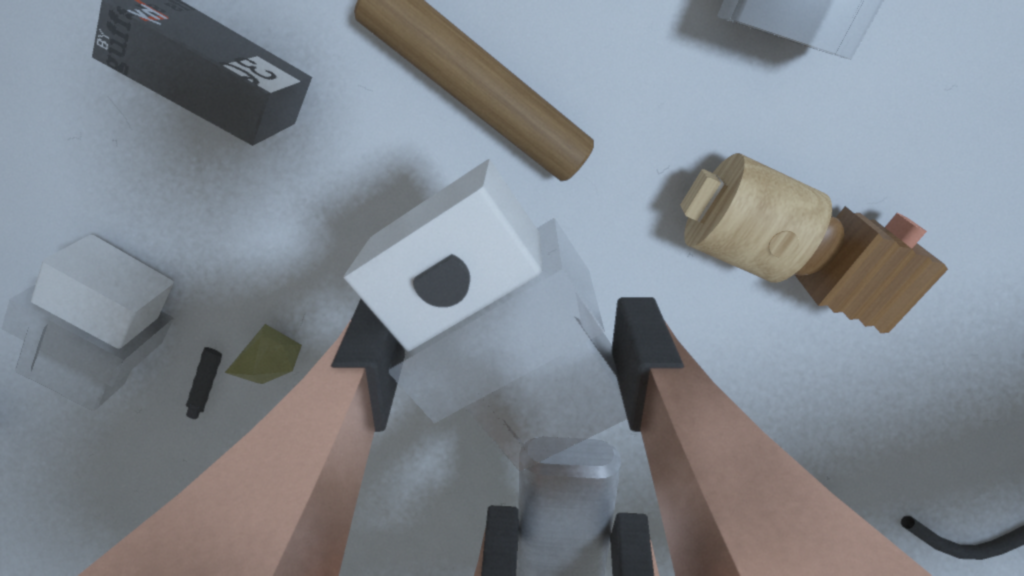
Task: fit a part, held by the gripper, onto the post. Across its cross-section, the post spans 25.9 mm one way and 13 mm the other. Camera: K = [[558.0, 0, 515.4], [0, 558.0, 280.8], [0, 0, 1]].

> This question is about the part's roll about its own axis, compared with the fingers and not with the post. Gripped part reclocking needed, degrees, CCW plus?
+1.5°
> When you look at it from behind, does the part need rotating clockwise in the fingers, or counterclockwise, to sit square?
counterclockwise
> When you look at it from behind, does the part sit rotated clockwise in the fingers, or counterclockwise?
clockwise
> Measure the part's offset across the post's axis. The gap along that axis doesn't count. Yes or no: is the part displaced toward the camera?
Yes
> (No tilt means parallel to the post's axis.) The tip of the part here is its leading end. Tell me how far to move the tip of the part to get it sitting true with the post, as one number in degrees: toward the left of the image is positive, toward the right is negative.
34.2°
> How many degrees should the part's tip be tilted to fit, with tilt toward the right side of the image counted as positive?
-34.2°
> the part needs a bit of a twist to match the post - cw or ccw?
cw
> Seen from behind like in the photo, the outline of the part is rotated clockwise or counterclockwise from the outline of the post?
counterclockwise
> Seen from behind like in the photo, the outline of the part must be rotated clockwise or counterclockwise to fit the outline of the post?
clockwise
